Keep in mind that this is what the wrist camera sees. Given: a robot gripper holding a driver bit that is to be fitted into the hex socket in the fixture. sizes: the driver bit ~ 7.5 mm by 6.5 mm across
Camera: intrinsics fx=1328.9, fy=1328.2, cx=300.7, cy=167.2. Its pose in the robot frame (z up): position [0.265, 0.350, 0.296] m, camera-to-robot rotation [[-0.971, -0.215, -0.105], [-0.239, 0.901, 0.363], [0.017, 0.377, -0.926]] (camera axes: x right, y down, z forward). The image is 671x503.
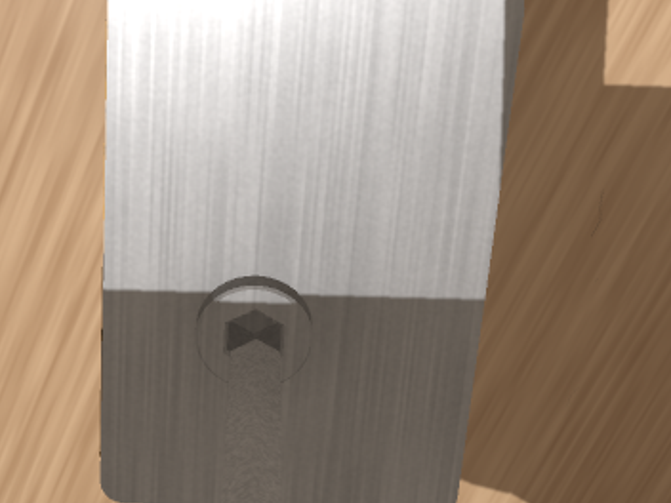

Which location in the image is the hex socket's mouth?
(254, 339)

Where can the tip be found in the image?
(255, 362)

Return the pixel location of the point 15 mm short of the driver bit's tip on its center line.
(253, 425)

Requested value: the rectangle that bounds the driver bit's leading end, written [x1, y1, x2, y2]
[234, 342, 276, 382]

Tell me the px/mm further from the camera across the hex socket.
6.6

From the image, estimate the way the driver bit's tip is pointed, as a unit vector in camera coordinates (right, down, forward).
[-0.02, -0.38, 0.93]

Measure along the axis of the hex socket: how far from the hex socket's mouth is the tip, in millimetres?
2.4 mm

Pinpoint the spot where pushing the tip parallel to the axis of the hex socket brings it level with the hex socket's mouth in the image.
(255, 352)

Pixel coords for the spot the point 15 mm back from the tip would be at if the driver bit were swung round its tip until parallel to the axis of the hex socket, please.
(253, 425)

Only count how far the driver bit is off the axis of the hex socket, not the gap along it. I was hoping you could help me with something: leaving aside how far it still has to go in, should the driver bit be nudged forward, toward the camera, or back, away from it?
forward

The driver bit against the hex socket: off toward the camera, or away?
away

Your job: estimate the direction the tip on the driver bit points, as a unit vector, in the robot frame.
[0.00, 0.00, -1.00]

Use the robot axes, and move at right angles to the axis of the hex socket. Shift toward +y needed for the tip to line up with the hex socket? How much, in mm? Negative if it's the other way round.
-1.9

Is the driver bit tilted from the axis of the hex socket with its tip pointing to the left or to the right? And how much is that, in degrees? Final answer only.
0.0°

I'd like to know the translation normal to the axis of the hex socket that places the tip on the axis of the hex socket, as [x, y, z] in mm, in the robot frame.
[0.7, -1.9, 0.0]

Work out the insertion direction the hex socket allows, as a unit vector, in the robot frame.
[0.00, 0.00, -1.00]
